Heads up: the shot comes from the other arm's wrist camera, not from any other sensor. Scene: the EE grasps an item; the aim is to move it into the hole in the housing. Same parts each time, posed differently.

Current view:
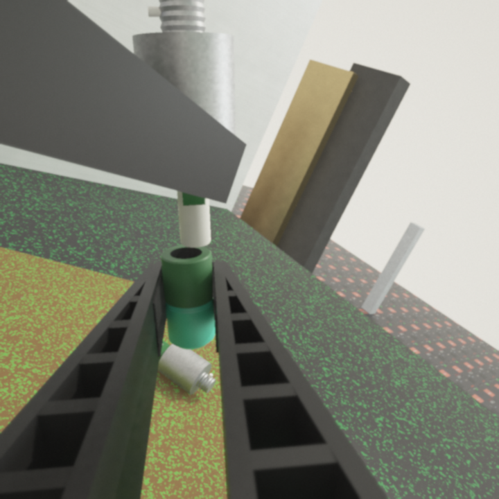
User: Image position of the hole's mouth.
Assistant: (186, 252)

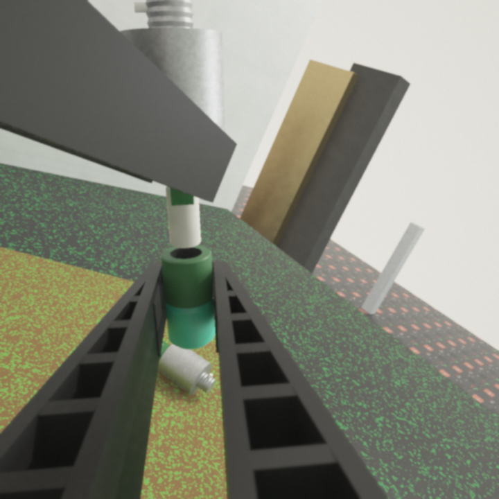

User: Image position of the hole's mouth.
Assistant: (186, 252)

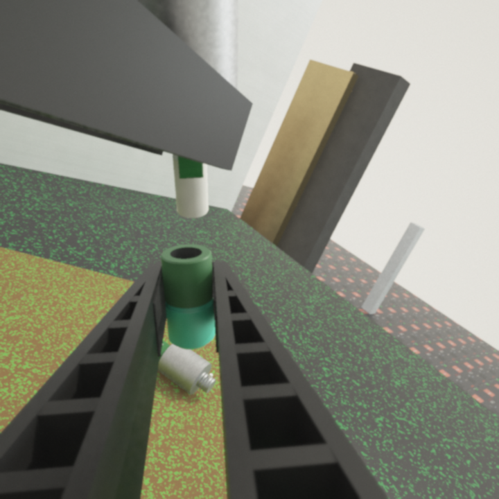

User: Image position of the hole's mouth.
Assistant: (186, 252)

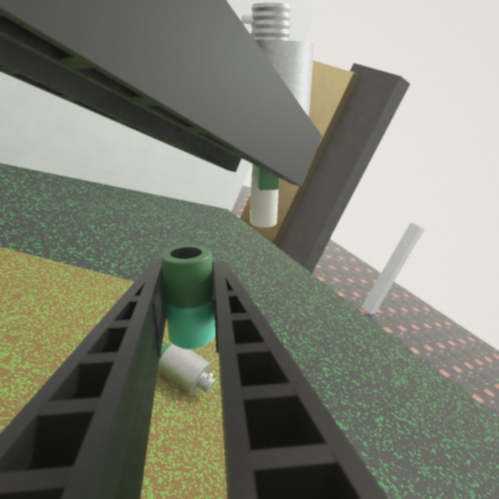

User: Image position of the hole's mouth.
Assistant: (186, 252)

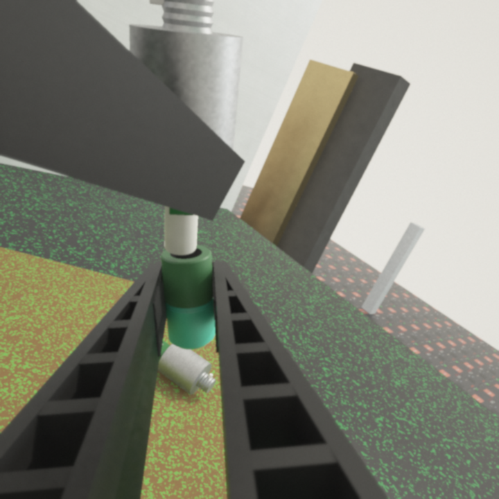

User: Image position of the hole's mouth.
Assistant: (186, 252)

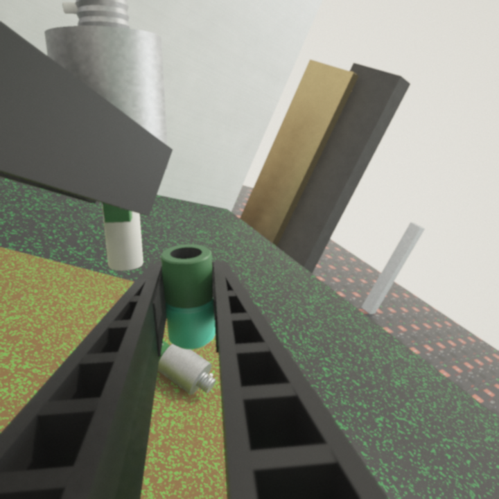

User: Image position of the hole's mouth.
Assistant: (186, 252)

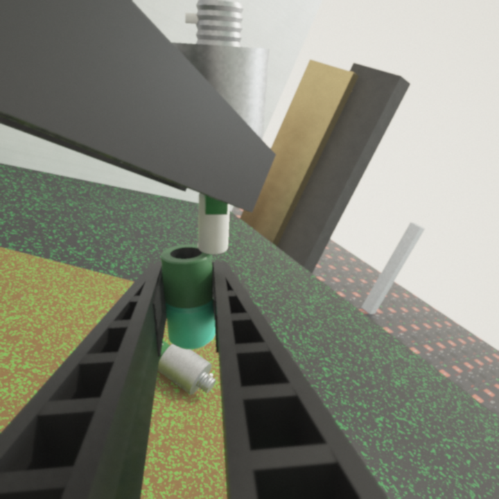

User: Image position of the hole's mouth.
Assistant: (186, 252)

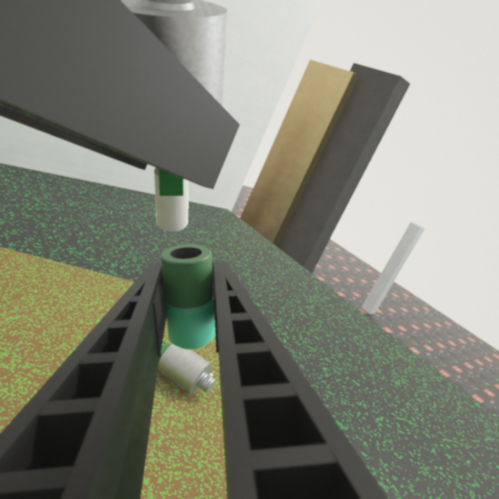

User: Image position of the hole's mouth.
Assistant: (186, 252)
